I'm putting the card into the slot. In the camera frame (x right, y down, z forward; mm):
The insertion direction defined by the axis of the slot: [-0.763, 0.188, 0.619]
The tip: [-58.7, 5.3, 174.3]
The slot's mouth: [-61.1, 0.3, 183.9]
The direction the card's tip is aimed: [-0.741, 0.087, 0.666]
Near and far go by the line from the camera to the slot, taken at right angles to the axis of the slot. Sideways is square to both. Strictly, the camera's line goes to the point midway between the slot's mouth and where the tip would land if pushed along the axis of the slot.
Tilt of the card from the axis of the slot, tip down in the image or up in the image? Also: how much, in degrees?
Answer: 5 degrees up
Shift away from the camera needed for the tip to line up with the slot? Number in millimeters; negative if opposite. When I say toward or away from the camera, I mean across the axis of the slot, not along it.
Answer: 7
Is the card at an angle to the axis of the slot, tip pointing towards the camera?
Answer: No
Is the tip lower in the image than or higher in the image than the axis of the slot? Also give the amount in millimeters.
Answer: 5 mm lower
